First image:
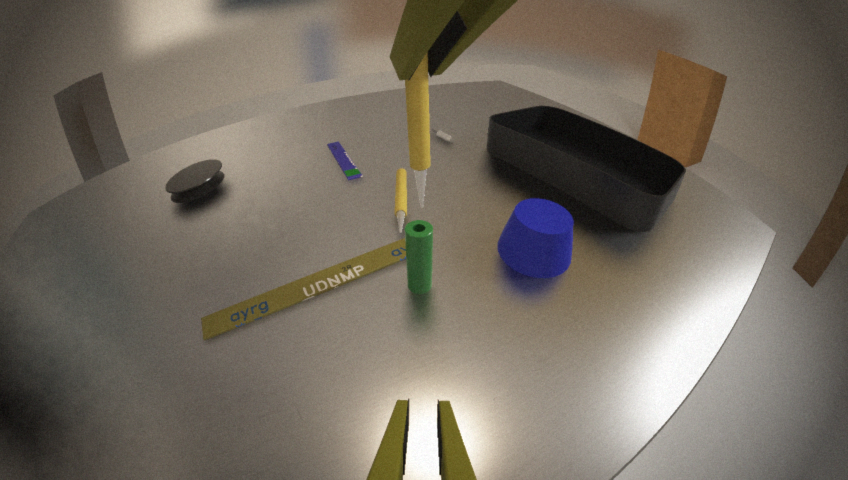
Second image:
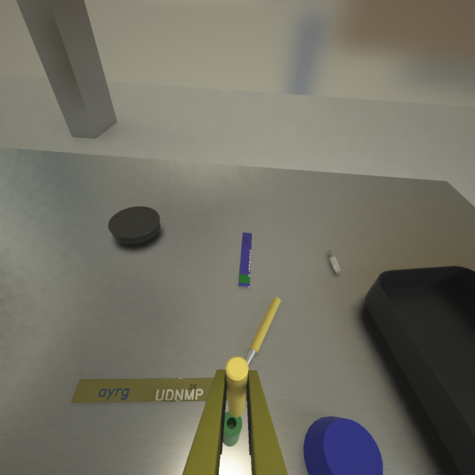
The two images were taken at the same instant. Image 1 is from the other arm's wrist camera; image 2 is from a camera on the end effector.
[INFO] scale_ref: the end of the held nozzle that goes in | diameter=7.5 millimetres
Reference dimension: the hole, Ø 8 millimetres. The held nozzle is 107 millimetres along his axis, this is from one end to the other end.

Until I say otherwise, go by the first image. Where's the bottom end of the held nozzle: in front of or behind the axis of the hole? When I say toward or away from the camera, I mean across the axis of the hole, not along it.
Behind
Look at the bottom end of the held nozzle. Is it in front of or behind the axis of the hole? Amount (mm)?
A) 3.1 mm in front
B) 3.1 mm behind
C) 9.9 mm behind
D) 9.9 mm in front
B
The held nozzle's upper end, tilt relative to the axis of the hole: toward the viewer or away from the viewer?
Toward
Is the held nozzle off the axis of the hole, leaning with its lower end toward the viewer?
No
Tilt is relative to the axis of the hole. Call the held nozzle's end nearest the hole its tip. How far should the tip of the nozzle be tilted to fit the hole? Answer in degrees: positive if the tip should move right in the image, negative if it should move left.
-2°
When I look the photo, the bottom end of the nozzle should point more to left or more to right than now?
left
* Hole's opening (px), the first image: (418, 228)
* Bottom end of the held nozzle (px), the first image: (421, 207)
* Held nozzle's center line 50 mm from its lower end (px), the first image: (418, 128)
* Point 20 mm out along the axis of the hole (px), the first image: (418, 200)
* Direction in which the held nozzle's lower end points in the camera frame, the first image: [0.03, 0.75, 0.66]
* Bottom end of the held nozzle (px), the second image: (236, 416)
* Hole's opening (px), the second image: (231, 423)
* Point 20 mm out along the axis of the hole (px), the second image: (232, 417)
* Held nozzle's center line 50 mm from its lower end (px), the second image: (236, 399)
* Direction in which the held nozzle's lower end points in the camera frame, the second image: [-0.01, 0.73, 0.69]
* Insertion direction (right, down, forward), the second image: [-0.04, 0.73, 0.68]
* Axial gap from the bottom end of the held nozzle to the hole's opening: 13.3 mm
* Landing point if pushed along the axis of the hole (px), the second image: (235, 420)
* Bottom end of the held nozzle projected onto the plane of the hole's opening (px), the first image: (422, 224)
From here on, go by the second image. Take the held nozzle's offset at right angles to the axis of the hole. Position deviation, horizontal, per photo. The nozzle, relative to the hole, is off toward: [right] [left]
Right
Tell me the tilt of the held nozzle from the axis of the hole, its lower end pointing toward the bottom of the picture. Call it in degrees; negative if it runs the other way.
-1
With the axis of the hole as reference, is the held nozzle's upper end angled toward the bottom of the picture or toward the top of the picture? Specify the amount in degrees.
Down, 1°
